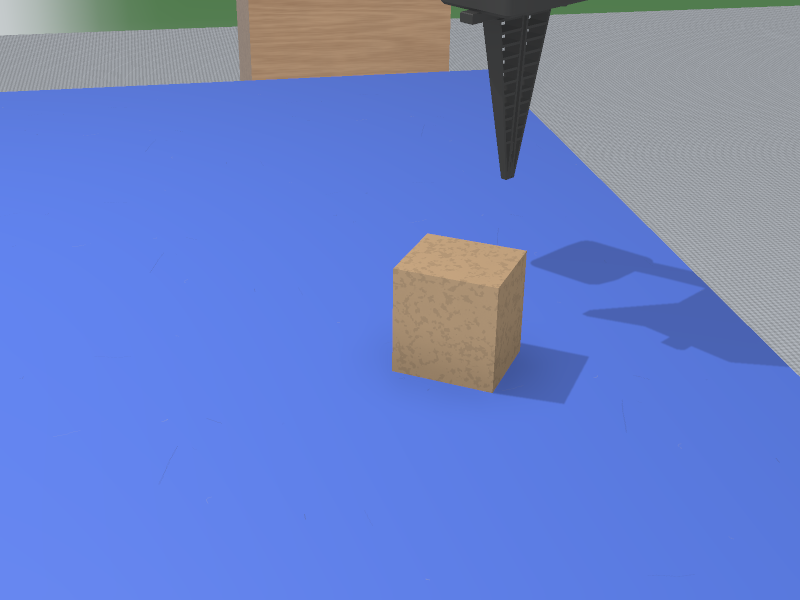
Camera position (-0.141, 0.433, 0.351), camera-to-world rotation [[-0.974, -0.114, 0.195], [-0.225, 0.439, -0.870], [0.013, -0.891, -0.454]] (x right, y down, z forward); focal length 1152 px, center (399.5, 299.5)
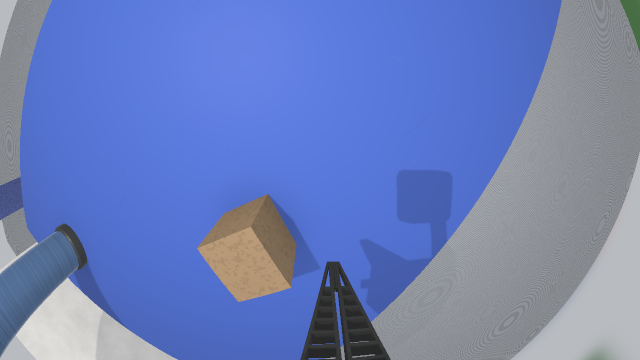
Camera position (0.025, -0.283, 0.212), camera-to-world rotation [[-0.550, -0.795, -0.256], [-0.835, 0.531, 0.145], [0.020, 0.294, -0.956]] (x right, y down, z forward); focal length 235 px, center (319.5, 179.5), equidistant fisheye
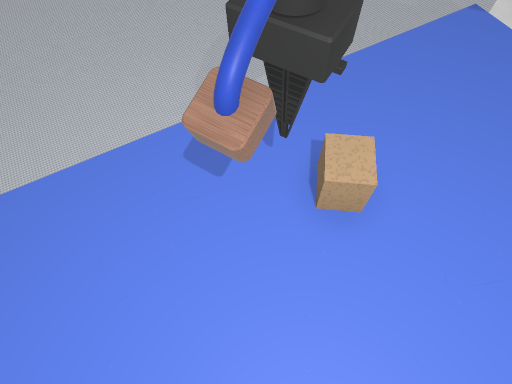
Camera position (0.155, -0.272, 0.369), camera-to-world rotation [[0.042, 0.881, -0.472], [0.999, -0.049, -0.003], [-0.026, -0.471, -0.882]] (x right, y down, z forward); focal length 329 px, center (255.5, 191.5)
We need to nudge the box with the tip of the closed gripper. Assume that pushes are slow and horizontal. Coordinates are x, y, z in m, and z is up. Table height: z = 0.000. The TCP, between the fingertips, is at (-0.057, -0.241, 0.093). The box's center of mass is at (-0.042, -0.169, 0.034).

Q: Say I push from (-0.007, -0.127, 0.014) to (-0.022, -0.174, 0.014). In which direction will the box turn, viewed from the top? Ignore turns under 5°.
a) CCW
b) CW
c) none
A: b
